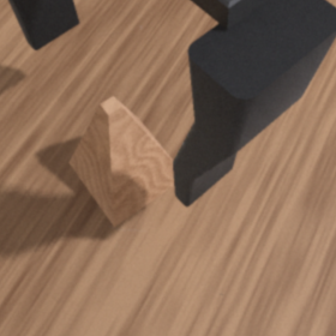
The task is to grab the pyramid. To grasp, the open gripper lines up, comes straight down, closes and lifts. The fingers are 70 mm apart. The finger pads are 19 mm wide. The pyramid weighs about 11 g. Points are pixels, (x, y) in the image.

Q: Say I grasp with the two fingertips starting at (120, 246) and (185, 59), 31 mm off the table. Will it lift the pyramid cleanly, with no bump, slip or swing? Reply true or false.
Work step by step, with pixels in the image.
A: Way in: clear.
The fingers overlap it by 10 mm from their tips.
They meet a corner or a slope.
That's too steep for friction to hold.
Answer: false
